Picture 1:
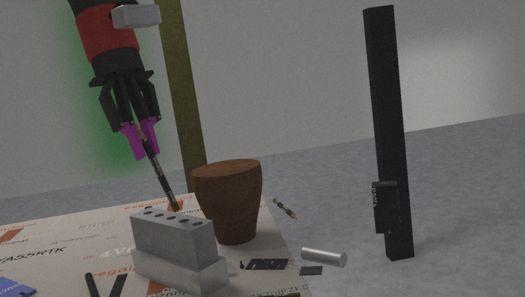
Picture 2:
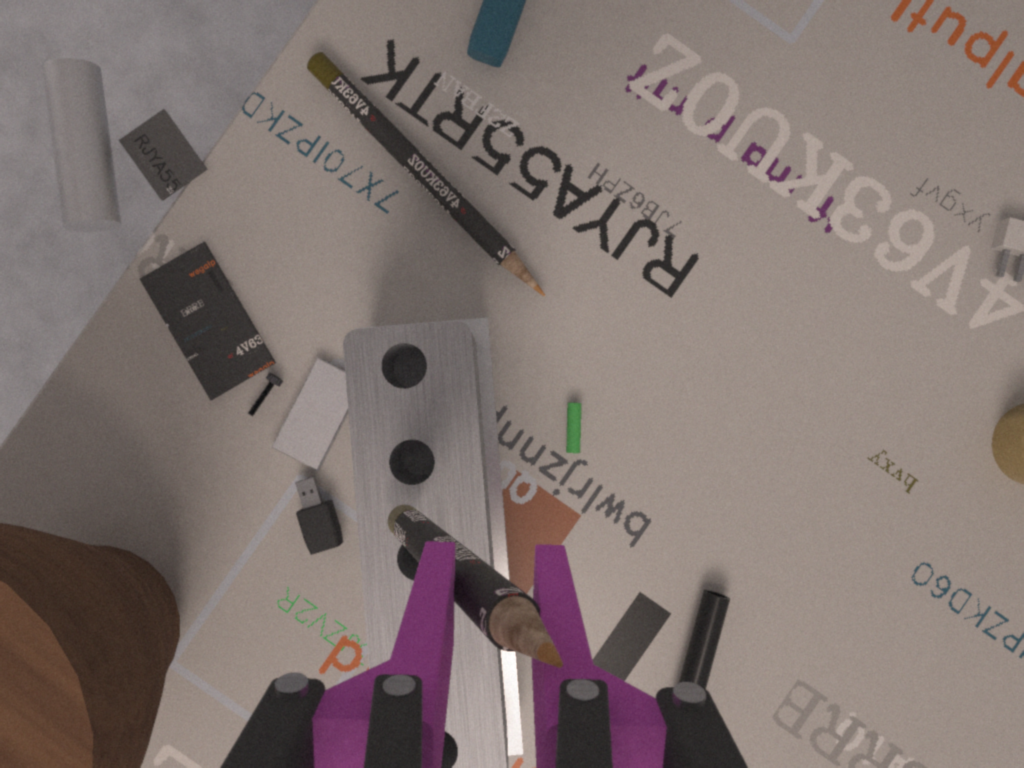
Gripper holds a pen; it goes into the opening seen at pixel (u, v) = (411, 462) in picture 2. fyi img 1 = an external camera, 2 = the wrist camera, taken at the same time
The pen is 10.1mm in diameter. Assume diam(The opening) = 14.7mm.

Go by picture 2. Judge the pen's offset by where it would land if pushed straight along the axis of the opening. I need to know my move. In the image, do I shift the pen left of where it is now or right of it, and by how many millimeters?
Right of it, 1.2 mm
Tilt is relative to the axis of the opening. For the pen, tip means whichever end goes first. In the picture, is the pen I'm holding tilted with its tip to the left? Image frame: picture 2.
Yes
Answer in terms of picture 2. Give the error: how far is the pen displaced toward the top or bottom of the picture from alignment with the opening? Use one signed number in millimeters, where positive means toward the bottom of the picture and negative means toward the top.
+16.7 mm
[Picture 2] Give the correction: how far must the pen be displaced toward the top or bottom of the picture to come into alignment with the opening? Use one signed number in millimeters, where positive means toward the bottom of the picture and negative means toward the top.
-16.7 mm
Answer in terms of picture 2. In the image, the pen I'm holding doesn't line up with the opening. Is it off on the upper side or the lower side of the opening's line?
lower
